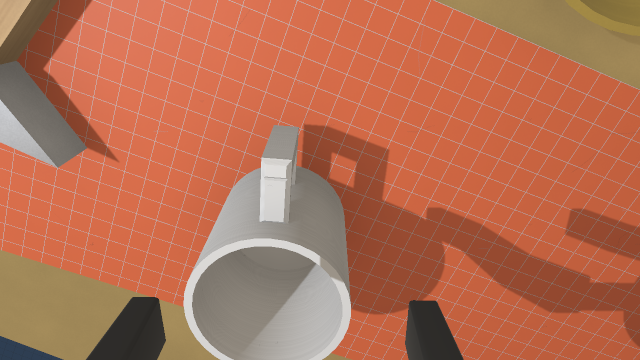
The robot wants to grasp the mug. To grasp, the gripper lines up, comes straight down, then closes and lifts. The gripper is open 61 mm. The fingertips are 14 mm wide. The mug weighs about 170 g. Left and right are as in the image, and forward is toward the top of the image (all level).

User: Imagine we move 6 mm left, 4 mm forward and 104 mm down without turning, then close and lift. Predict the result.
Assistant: It's held firmly, and lifts cleanly.

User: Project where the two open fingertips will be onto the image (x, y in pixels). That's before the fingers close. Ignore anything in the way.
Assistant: [224, 159] and [357, 160]

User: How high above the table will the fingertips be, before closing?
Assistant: 36 mm

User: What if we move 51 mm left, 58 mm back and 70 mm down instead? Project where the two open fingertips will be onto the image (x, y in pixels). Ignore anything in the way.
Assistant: [118, 316] and [255, 318]

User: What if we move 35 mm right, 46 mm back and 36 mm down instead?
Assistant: [308, 355] and [477, 357]
